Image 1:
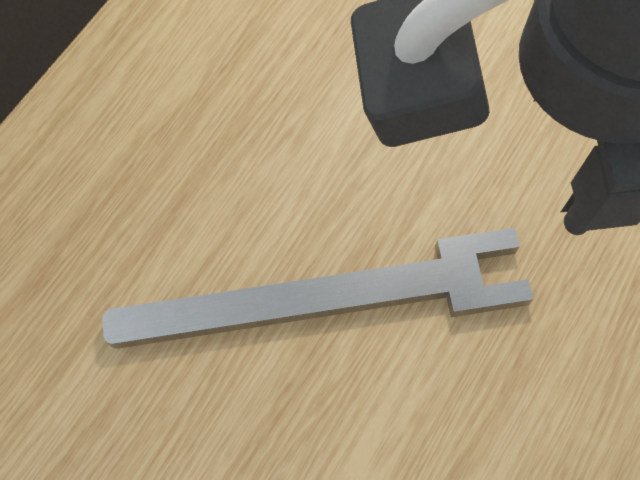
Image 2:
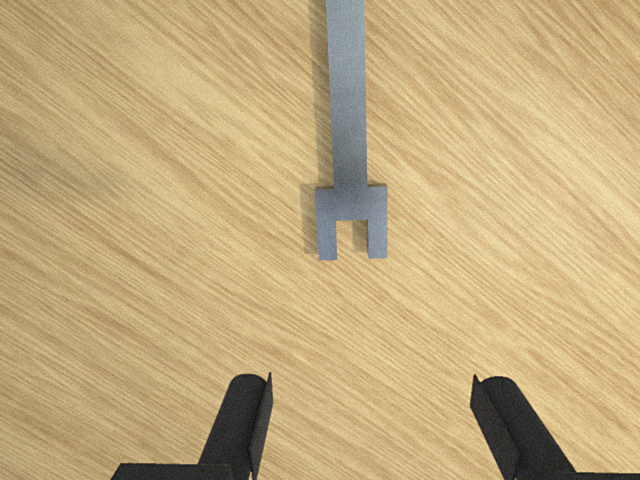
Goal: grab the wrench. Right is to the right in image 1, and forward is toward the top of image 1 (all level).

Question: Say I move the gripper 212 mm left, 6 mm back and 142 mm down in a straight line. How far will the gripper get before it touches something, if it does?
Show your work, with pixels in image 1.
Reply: Path of the gripper's tip: [558, 154] to [158, 267]
Height above the table: 179 mm to 37 mm
Nothing is in the way.
Answer: All the way
